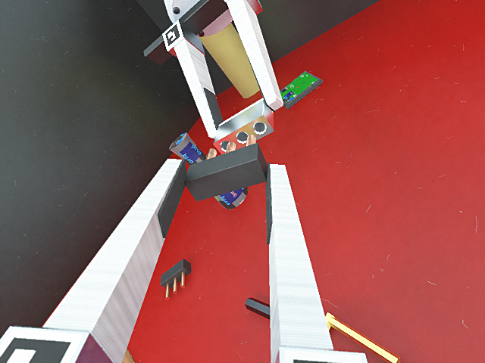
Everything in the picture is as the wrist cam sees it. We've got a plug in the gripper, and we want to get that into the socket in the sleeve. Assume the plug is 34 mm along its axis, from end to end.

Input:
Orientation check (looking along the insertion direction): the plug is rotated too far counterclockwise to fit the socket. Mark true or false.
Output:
False
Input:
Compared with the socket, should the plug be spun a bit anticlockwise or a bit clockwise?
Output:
anticlockwise
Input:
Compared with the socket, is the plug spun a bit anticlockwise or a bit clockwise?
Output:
clockwise
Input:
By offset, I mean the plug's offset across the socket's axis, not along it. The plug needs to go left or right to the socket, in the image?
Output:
Right
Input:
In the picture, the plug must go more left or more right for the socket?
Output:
More right
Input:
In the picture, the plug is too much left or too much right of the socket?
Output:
Too much left
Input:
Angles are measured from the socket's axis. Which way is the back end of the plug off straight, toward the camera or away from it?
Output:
Toward the camera, by 4°.
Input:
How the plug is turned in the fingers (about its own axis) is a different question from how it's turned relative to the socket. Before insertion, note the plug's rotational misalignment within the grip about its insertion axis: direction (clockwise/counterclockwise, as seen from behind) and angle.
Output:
Counterclockwise, 24°
